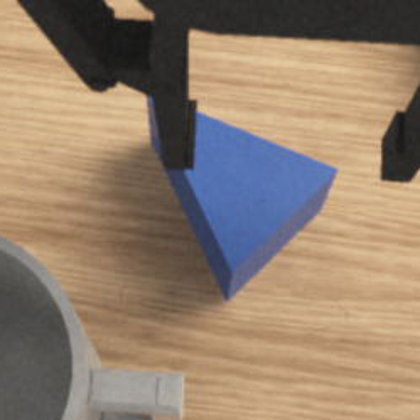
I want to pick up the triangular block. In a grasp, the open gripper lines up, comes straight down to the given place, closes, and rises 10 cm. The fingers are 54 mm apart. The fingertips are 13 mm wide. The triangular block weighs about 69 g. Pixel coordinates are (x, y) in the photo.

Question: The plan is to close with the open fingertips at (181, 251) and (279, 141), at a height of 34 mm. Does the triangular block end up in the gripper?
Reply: Yes.
